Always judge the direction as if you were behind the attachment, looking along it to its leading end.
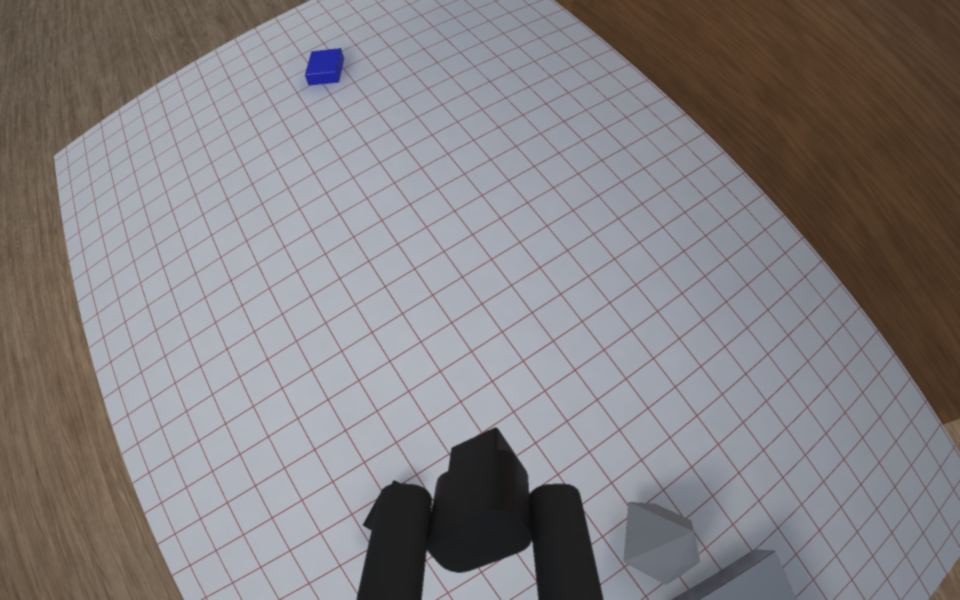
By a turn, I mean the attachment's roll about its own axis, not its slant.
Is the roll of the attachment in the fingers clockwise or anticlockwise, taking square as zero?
anticlockwise
